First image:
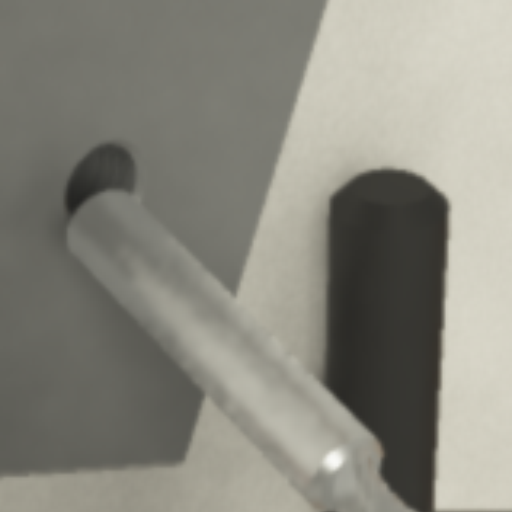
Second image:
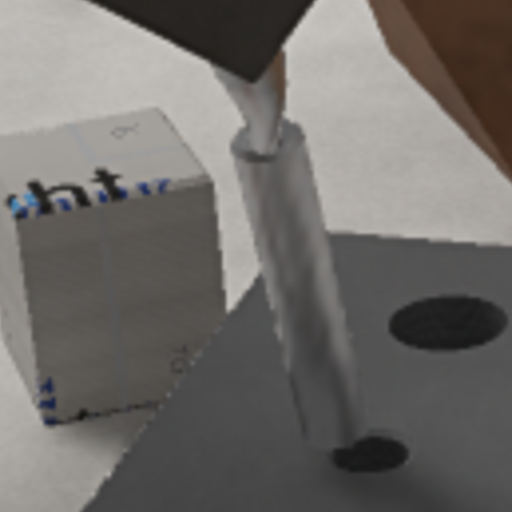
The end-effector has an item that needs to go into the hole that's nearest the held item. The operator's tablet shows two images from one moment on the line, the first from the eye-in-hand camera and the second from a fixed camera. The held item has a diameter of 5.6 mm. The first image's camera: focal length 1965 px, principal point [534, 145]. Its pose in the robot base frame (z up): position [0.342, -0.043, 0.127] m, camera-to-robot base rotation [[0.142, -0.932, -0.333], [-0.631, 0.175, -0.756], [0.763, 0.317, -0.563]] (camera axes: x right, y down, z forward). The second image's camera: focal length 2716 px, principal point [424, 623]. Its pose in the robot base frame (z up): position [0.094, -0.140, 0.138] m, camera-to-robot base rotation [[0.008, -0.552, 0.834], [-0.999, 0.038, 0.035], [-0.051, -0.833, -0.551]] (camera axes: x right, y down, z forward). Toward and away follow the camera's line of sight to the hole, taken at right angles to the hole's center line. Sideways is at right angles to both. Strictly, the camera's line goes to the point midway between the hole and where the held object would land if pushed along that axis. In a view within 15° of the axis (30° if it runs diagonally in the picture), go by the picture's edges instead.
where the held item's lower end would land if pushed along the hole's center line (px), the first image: [76, 207]
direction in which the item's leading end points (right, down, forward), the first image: [-0.65, -0.52, 0.56]
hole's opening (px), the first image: [106, 188]
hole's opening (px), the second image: [371, 450]
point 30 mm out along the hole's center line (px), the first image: [413, 346]
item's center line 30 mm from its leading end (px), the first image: [354, 484]
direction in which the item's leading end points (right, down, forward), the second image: [0.16, 0.69, 0.70]
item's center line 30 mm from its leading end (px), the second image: [264, 129]
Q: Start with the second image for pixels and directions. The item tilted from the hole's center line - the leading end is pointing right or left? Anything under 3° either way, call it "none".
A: right
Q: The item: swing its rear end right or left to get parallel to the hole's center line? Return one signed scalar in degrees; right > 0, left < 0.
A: 6.9
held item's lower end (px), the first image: [98, 219]
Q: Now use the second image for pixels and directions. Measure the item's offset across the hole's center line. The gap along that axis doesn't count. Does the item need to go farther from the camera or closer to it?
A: Farther from the camera, by 1 mm.
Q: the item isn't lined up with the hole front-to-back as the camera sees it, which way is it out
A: forward, toward the camera
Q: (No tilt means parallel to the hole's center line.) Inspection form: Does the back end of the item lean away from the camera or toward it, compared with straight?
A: The back end leans 11.4° toward the camera.
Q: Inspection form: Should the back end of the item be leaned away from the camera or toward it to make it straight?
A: The back end should be leaned 11.4° away from the camera.
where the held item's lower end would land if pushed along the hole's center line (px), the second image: [339, 457]
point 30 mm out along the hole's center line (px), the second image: [346, 108]
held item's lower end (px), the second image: [337, 431]
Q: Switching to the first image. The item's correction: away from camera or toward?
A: Away from the camera.
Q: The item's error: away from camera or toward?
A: Toward the camera.
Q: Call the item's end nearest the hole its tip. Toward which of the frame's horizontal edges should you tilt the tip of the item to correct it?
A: Toward the bottom edge
